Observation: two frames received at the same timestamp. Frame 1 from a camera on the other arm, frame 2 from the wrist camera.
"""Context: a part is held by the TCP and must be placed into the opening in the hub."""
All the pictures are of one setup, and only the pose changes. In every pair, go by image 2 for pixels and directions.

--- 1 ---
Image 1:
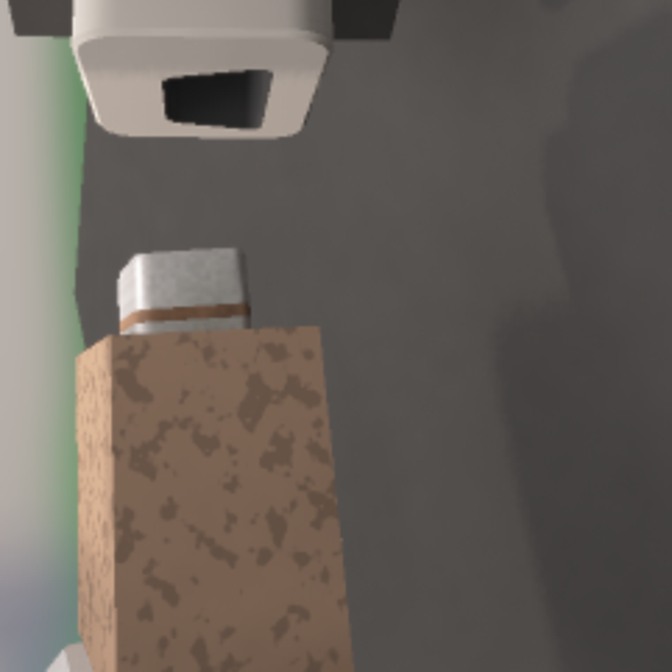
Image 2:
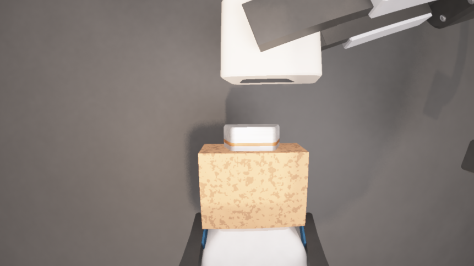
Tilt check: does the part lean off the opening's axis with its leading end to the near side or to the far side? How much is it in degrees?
Near side, 4°
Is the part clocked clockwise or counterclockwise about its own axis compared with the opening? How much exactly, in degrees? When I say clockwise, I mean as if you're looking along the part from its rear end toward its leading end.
Clockwise, 11°
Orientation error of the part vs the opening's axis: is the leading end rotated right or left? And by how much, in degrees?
Right, 1°
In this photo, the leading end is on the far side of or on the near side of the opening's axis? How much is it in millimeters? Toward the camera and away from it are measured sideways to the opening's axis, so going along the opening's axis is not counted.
Near side, 5.0 mm
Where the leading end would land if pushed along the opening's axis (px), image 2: (252, 79)
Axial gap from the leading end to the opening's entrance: 23.2 mm

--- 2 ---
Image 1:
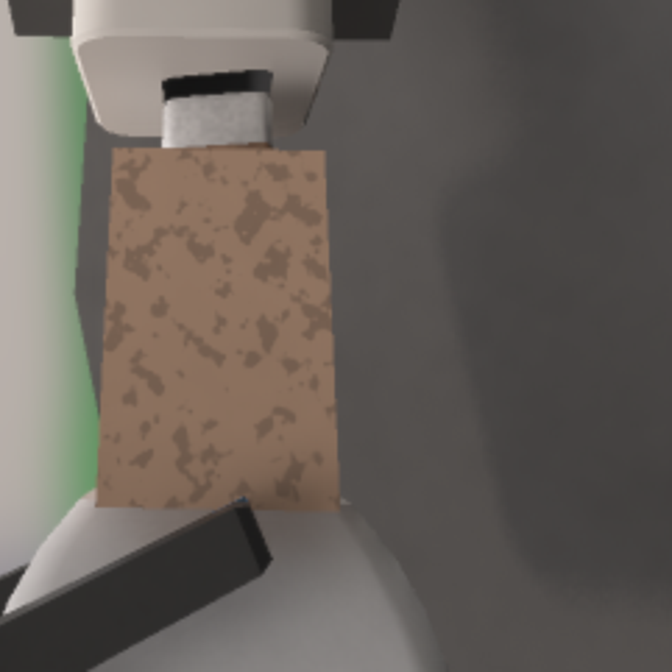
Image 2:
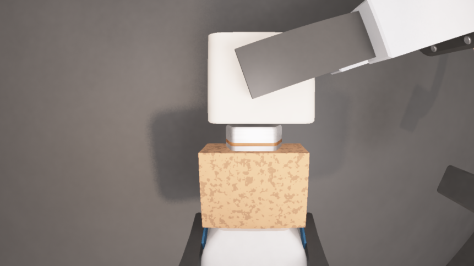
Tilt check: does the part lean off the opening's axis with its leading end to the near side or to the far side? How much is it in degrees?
0°
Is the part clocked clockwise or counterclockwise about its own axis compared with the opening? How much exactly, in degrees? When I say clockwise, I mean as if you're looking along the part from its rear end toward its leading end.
0°
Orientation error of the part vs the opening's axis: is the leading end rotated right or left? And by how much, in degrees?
0°
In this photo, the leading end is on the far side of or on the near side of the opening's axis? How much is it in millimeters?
0.0 mm
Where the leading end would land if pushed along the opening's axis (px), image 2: (253, 119)
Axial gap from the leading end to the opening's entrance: 2.9 mm

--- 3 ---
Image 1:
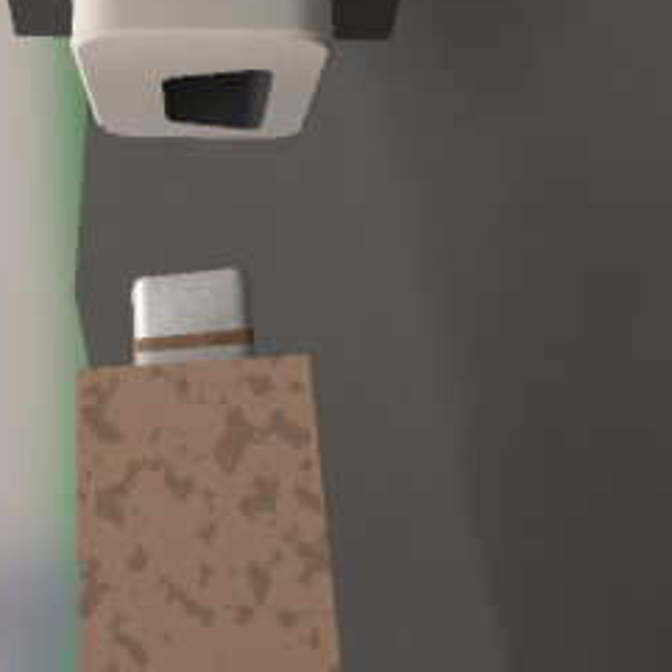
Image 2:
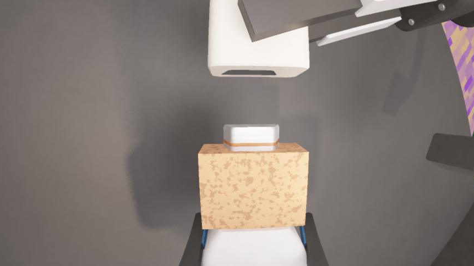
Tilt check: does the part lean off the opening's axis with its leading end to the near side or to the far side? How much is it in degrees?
Near side, 4°
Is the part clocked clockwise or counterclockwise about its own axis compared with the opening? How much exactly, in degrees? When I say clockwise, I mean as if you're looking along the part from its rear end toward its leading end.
Counterclockwise, 1°
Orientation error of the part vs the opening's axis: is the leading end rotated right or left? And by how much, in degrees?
0°
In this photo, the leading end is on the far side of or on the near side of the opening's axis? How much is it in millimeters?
Near side, 3.2 mm
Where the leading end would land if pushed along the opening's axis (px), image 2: (252, 71)
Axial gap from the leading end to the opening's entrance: 27.3 mm

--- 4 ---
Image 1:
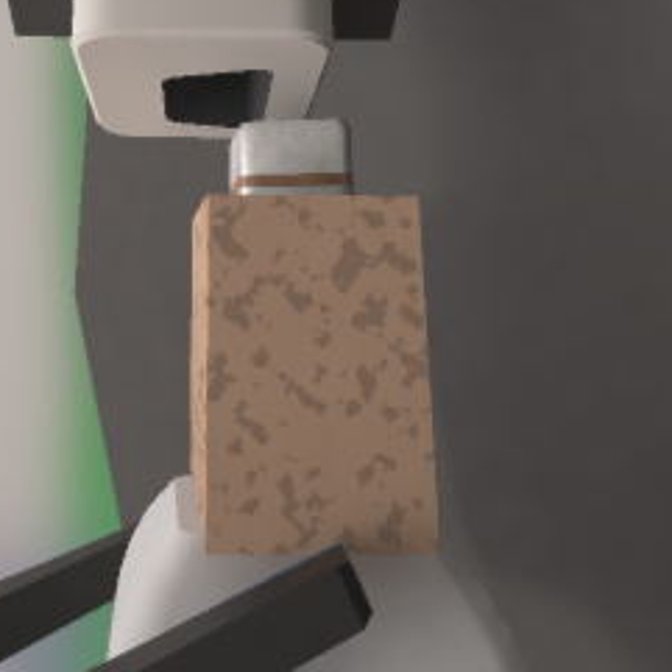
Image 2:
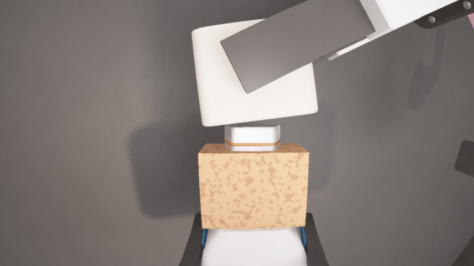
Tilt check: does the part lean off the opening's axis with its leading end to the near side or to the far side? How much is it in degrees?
0°
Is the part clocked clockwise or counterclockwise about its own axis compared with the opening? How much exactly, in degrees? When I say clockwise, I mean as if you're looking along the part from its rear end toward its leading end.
Clockwise, 2°
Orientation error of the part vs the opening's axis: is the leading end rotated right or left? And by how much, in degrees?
Right, 7°
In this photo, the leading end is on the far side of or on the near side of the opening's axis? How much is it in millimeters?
Far side, 10.4 mm
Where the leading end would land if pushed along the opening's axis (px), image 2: (251, 116)
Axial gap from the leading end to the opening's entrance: 4.8 mm

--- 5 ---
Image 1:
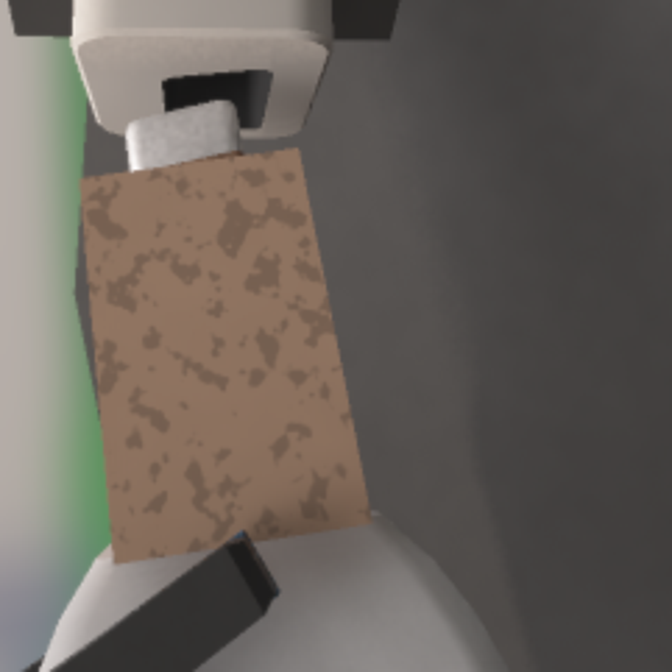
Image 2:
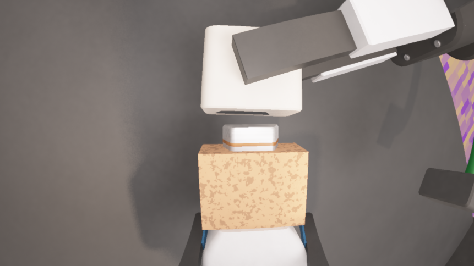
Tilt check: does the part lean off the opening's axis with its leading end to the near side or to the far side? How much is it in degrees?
Near side, 9°
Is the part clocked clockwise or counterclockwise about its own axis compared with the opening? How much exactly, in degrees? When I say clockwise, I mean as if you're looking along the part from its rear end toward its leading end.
0°
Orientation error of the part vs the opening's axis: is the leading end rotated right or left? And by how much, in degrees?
Left, 1°
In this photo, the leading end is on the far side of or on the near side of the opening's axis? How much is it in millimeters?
Near side, 4.8 mm
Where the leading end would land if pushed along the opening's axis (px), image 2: (252, 111)
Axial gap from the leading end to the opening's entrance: 6.9 mm

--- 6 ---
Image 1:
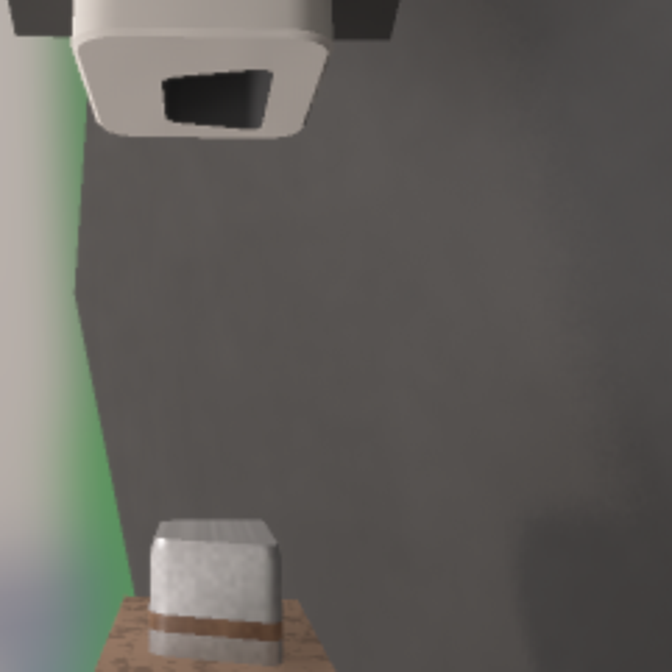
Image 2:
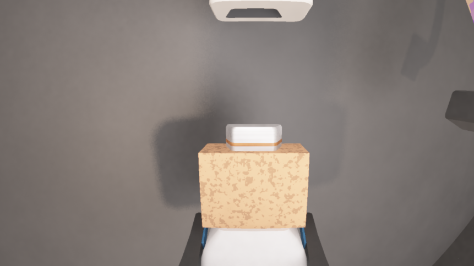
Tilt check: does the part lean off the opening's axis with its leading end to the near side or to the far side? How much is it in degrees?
0°
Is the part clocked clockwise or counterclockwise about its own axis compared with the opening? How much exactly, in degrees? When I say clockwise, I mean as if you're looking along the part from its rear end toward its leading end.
0°
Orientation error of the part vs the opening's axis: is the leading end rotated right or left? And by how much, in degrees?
0°
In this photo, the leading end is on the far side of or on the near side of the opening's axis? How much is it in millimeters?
0.0 mm
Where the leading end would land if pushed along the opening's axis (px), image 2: (253, 13)
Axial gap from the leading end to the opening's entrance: 57.5 mm
